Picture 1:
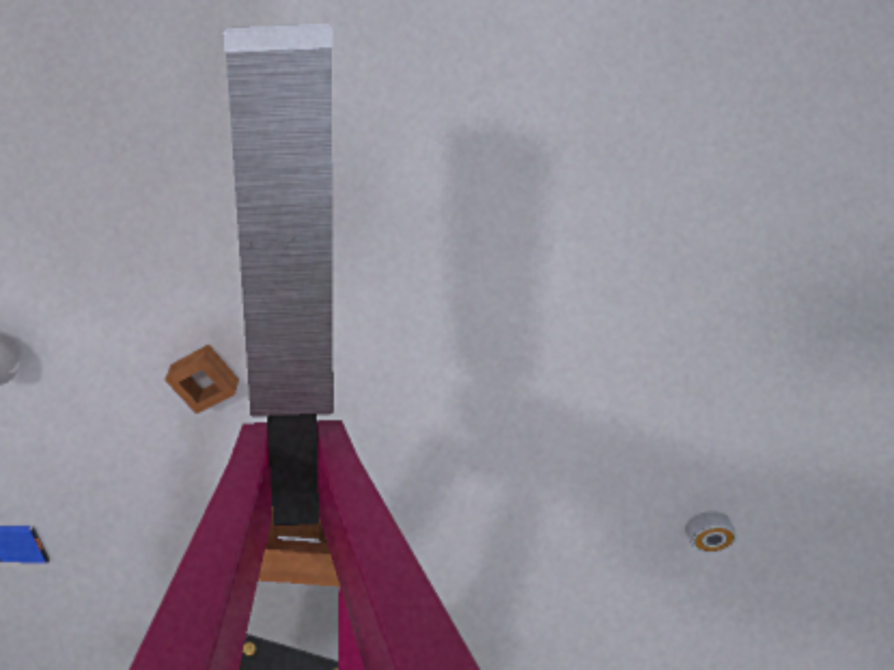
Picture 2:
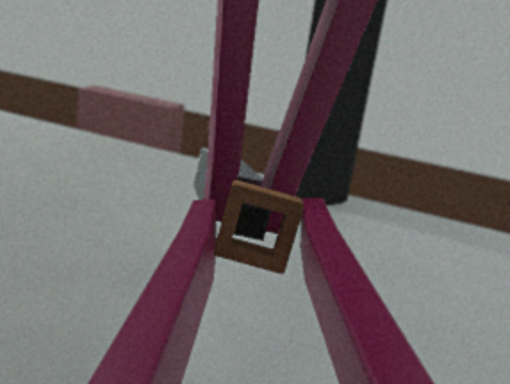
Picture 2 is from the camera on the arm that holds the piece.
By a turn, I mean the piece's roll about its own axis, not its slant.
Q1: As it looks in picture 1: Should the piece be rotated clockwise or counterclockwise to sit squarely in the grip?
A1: Clockwise
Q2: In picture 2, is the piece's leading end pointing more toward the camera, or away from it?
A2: Away
